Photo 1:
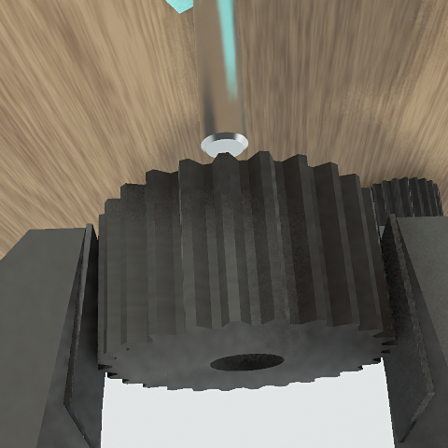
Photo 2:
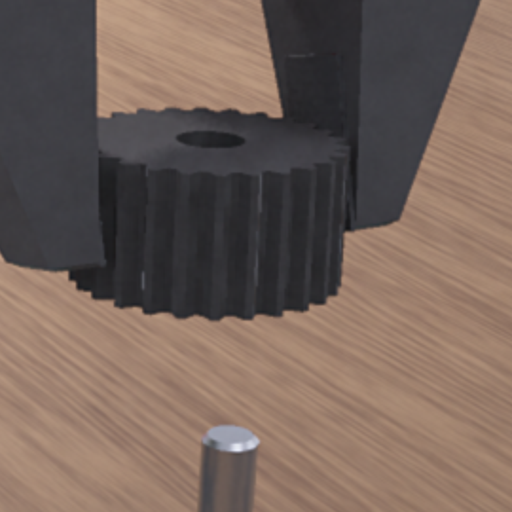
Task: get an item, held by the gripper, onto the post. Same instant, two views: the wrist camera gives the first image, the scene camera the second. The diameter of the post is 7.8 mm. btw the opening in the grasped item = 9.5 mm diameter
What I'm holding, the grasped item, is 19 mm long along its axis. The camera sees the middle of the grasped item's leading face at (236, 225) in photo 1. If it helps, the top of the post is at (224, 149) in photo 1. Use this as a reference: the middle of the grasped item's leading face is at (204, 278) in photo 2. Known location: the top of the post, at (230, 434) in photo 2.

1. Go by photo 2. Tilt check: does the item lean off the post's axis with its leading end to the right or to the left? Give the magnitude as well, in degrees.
right, 1°
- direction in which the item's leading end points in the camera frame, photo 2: [-0.06, 0.93, 0.37]

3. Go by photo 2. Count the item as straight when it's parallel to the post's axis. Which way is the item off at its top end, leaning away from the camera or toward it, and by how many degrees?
Away from the camera, 2°

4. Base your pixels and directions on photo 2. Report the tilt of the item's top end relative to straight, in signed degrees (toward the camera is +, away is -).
-2°
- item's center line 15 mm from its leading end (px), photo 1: (244, 330)
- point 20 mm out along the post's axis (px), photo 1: (232, 263)
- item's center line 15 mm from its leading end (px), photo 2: (209, 171)
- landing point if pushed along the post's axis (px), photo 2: (196, 403)
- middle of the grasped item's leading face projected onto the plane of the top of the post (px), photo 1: (228, 109)
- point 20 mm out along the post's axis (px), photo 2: (239, 295)

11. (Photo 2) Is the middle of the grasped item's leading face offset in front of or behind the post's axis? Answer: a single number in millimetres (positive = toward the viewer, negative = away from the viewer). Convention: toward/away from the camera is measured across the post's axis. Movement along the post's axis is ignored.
-10.3

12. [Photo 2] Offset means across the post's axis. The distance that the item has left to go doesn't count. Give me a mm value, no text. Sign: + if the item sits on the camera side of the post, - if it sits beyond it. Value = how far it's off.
-10.3
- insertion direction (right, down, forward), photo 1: [-0.06, -0.95, 0.31]
